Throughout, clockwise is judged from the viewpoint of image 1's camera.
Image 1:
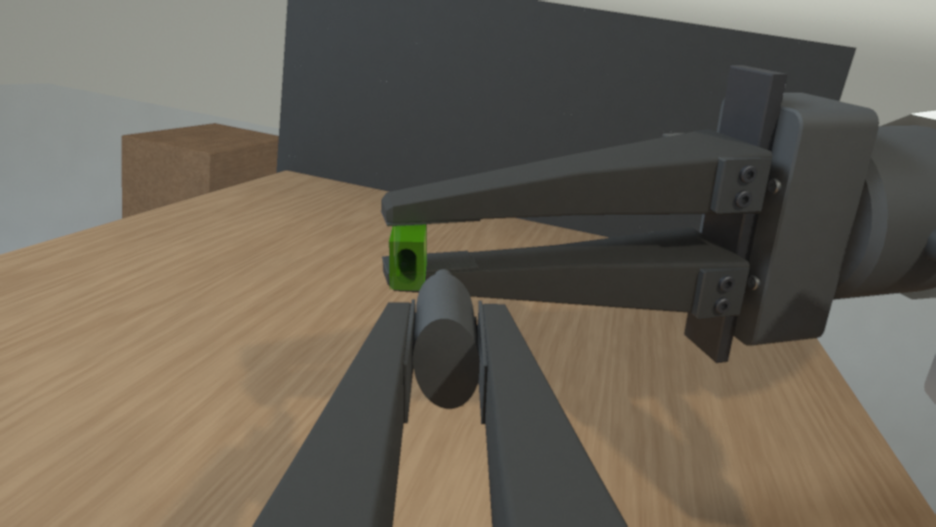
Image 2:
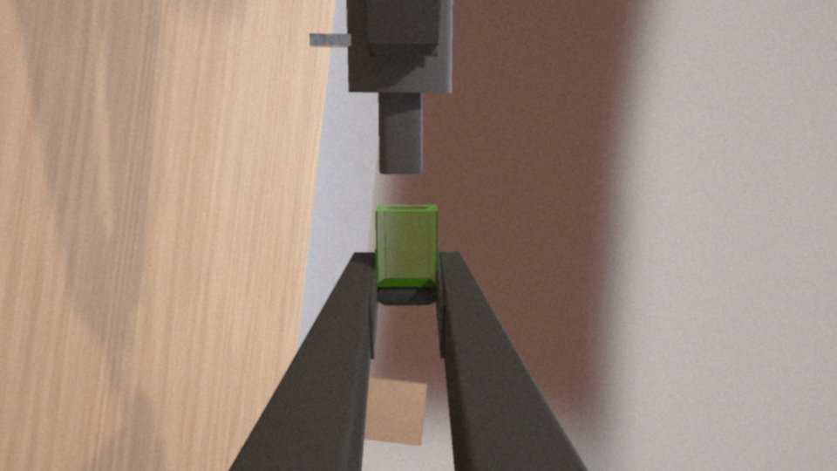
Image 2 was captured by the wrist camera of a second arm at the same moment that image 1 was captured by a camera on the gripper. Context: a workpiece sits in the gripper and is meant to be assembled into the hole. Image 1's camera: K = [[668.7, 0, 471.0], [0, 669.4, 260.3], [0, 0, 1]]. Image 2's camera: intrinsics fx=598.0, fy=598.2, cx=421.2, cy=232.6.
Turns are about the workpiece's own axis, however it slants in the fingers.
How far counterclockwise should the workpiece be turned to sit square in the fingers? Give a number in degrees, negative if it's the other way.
-7
